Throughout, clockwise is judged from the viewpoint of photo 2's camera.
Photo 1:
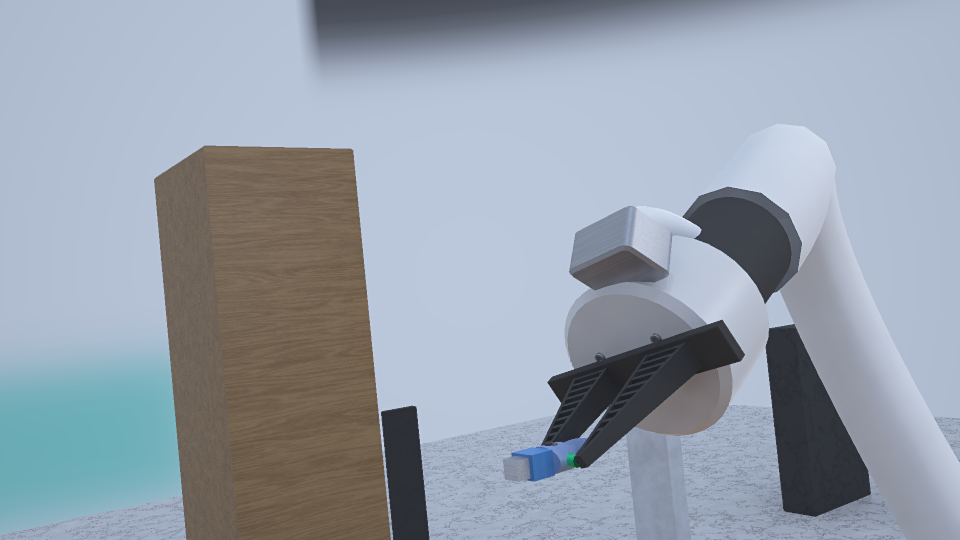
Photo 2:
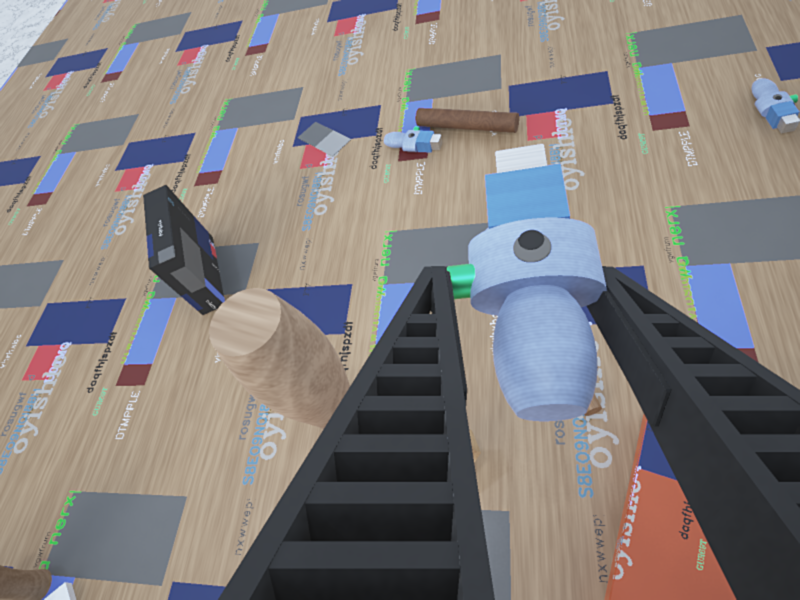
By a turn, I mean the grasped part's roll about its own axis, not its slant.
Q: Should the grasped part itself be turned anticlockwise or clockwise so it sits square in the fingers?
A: Clockwise
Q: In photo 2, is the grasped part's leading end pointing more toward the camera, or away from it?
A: Away
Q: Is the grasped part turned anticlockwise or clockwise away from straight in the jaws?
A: Anticlockwise
